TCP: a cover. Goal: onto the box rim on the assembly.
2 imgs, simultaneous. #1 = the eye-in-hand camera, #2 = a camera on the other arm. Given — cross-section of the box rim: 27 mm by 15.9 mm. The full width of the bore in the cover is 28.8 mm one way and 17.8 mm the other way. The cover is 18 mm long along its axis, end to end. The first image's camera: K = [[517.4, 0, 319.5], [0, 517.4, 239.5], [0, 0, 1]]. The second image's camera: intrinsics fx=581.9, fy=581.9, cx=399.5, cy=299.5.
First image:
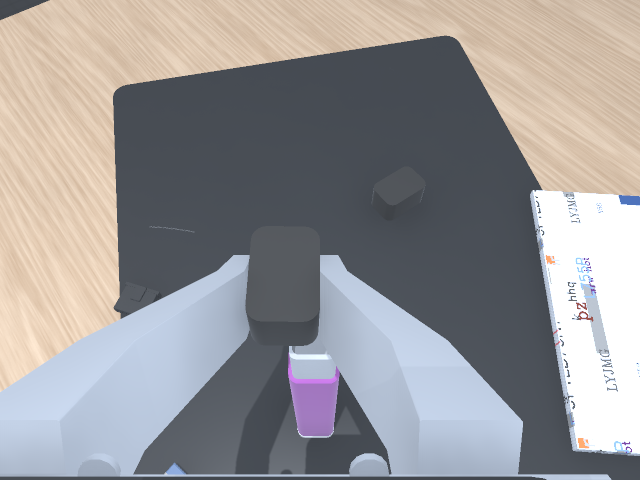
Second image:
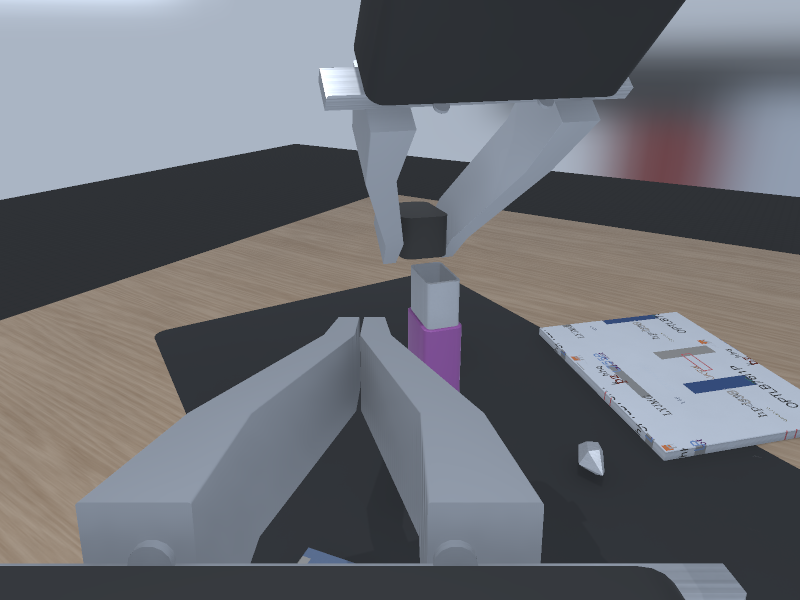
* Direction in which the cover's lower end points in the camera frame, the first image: [-0.03, 0.54, 0.84]
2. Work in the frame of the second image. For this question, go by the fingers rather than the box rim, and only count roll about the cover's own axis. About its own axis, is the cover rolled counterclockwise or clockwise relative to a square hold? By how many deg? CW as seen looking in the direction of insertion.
0 deg
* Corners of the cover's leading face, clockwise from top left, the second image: (383, 241), (425, 237), (449, 256), (403, 260)
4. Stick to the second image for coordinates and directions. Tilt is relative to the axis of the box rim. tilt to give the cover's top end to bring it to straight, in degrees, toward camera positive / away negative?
+2°
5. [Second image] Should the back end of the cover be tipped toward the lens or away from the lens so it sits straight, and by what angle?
Toward the lens, 2°
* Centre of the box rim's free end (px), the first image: (313, 320)
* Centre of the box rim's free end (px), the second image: (434, 272)
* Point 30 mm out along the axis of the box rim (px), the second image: (435, 209)
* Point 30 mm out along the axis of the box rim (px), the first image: (312, 281)
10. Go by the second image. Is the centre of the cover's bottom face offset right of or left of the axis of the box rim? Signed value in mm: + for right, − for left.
-9
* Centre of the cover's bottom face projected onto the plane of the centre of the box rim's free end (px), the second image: (414, 272)
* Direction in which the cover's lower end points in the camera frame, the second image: [-0.01, 0.93, 0.36]
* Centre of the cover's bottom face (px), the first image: (285, 298)
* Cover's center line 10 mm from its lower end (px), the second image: (415, 227)
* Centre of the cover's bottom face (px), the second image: (414, 248)
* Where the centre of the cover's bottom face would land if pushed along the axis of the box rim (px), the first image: (287, 313)
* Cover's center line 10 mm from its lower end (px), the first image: (284, 284)
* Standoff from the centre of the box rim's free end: 12 mm
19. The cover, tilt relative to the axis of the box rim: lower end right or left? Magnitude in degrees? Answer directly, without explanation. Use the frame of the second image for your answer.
1 deg left
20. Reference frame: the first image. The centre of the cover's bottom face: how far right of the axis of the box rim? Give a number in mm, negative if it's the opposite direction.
-8
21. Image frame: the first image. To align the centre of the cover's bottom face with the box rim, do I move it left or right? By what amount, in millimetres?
8 mm right
